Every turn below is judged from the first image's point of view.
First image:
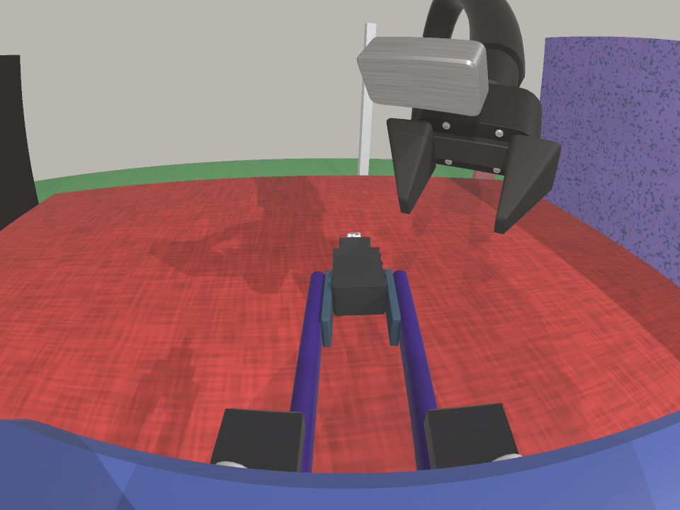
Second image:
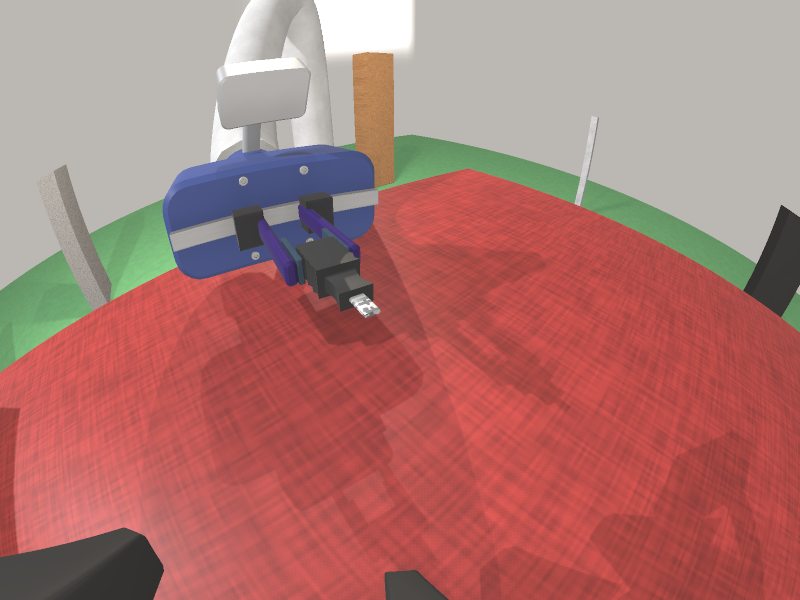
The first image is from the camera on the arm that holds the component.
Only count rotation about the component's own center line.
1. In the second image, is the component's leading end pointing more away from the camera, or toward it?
toward
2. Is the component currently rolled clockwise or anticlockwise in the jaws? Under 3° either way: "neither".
neither
